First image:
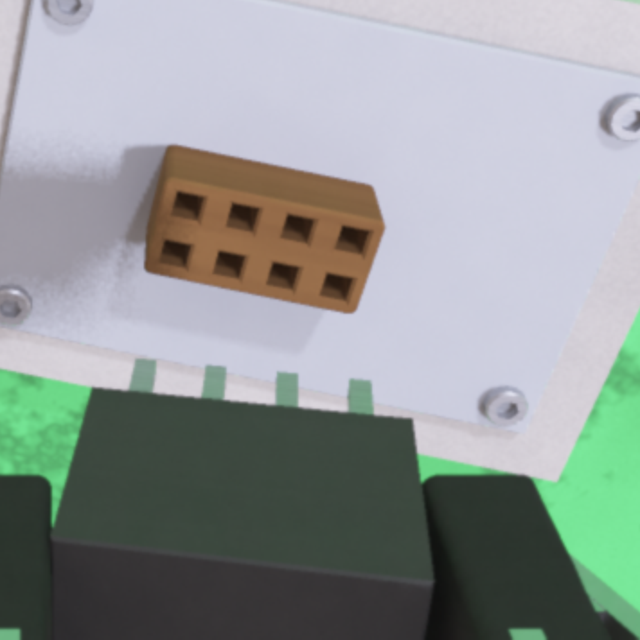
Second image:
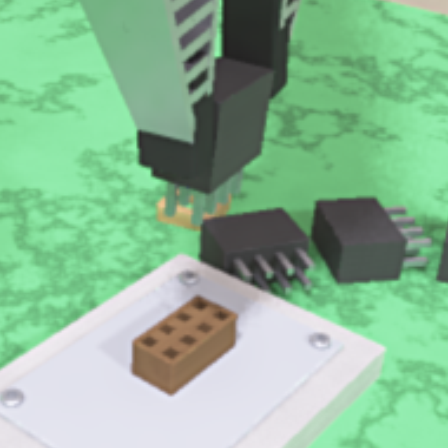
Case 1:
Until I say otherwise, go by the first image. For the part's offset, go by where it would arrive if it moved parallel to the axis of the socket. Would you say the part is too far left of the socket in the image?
Yes
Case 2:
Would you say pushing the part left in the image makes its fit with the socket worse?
Yes
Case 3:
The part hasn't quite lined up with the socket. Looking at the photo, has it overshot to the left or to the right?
It has overshot to the left.
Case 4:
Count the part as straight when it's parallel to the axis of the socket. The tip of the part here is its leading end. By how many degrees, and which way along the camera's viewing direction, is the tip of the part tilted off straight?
1.9° away from the camera
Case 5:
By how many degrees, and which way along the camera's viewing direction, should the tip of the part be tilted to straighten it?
1.9° toward the camera
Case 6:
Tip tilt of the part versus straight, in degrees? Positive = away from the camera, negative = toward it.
+1.9°
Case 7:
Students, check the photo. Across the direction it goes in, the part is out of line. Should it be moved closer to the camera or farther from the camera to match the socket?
Farther
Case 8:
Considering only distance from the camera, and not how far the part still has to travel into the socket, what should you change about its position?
Move it farther from the camera
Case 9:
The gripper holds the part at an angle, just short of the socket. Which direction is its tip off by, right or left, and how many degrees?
Right, 4.7 degrees
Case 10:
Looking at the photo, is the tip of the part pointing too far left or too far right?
It's pointing too far right.
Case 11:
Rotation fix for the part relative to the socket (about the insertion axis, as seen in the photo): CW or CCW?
CW
